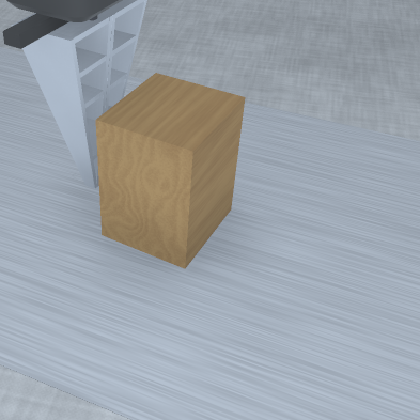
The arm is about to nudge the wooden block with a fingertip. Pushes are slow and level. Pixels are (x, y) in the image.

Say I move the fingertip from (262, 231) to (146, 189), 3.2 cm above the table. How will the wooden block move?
It slides, and turns clockwise by about 20° (seen from above).
